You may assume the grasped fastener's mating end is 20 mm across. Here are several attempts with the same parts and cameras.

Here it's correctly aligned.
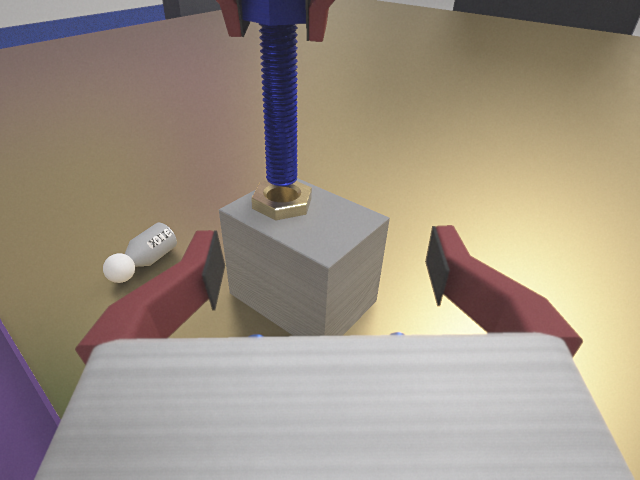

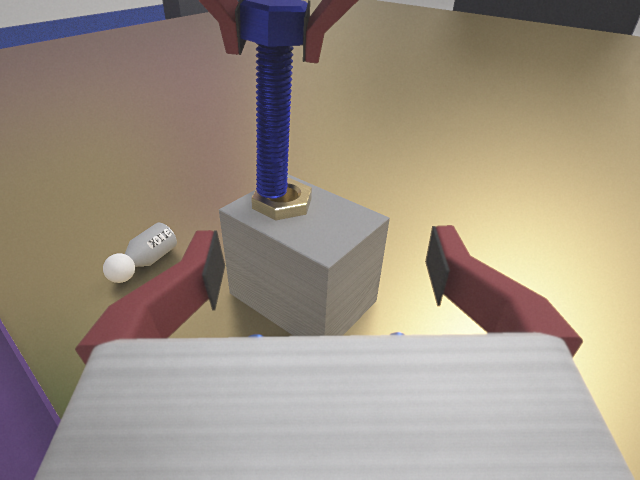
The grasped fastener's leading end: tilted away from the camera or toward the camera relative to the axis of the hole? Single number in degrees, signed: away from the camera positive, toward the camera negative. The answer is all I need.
0

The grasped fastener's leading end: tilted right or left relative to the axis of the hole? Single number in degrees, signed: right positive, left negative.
-3

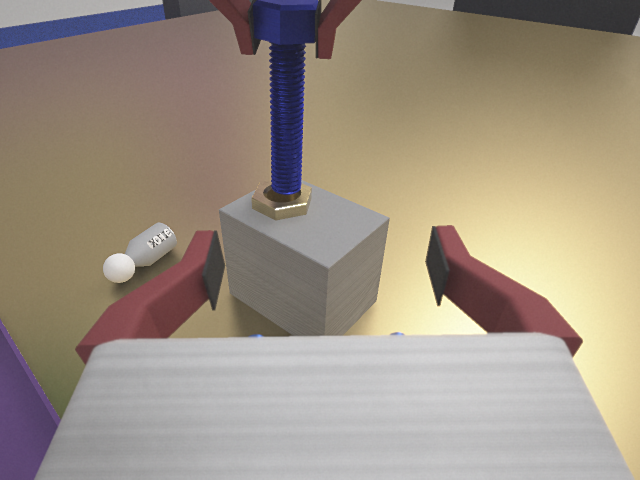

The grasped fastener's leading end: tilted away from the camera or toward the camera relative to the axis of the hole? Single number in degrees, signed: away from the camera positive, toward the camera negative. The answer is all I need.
0

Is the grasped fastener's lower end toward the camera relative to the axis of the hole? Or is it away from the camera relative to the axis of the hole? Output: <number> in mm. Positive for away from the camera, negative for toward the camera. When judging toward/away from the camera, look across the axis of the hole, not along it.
5.2

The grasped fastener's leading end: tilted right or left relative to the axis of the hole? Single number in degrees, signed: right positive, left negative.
-1

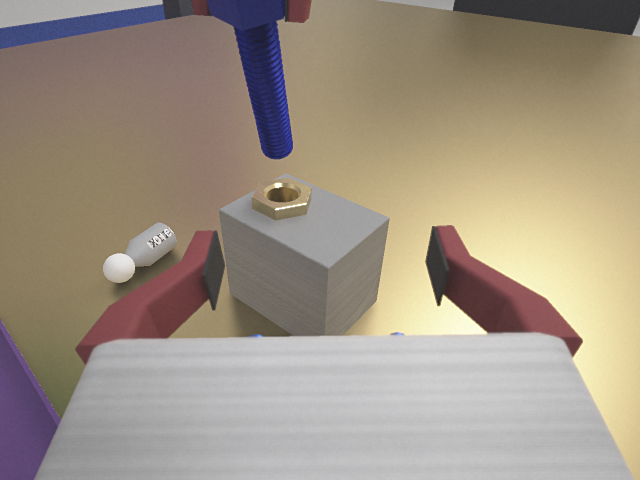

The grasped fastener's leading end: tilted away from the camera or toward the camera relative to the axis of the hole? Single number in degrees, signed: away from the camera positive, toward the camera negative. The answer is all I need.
23

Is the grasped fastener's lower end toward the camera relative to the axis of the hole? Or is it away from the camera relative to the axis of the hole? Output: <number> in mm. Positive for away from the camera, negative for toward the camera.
5.8

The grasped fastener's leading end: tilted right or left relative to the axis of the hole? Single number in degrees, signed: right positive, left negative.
6

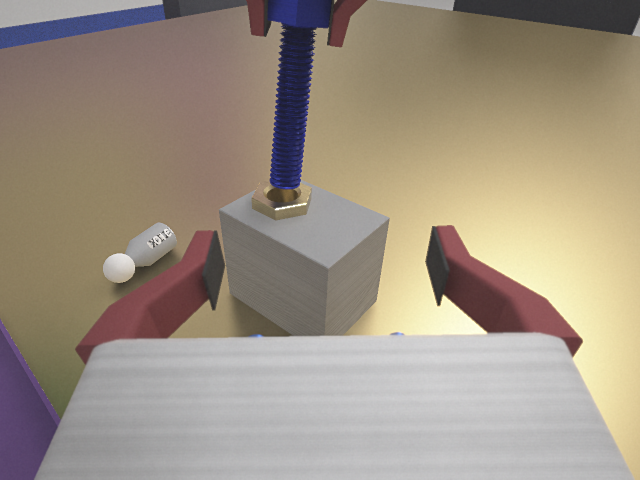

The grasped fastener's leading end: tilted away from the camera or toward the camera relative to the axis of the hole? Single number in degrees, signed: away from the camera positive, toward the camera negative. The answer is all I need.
-7

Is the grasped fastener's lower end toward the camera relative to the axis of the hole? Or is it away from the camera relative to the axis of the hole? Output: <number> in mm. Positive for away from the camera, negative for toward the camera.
-1.1

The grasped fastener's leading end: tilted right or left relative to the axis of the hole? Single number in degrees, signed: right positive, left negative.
-6

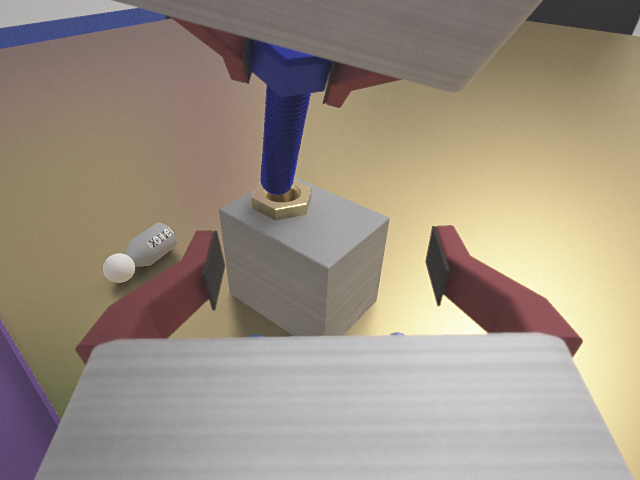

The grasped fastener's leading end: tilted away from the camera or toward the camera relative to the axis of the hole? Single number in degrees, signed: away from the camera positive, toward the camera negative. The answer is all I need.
29

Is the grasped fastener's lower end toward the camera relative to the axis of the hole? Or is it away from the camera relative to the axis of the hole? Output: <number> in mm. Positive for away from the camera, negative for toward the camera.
-11.6

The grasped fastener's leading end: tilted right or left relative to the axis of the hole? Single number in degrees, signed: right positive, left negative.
-5

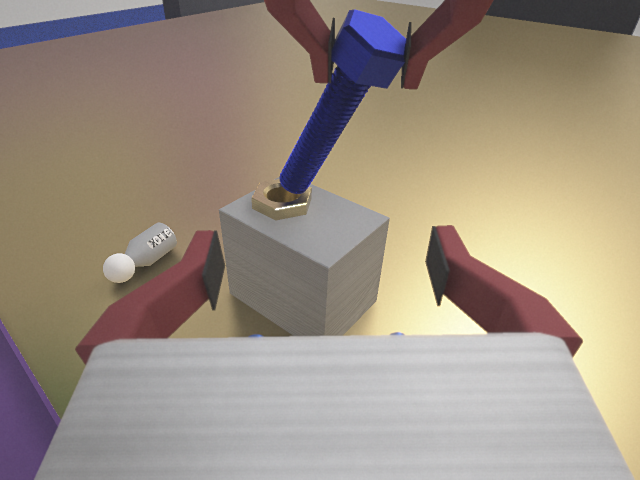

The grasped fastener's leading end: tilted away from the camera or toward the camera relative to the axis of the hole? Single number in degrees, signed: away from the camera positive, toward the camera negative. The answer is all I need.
19

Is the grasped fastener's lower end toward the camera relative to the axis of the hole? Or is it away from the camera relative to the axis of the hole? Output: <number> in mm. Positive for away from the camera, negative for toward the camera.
1.7

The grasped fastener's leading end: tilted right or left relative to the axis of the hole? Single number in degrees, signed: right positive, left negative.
-21

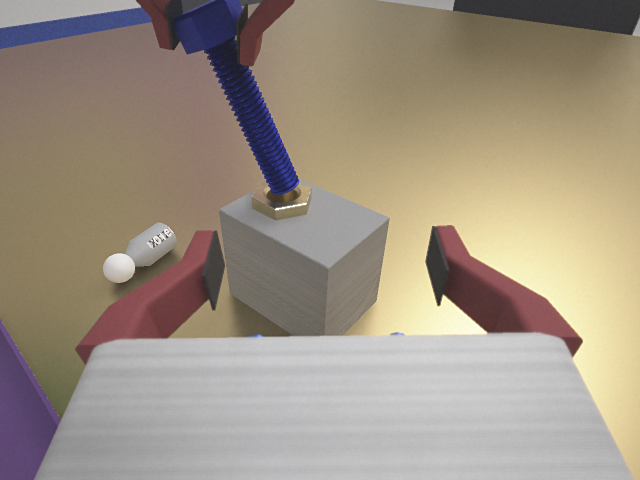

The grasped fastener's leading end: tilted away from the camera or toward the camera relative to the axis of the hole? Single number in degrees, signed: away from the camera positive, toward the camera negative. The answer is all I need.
-4

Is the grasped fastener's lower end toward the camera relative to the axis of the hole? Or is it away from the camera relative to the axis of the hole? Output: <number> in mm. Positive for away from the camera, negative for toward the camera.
-1.3

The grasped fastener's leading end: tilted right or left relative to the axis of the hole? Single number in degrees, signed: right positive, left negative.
21
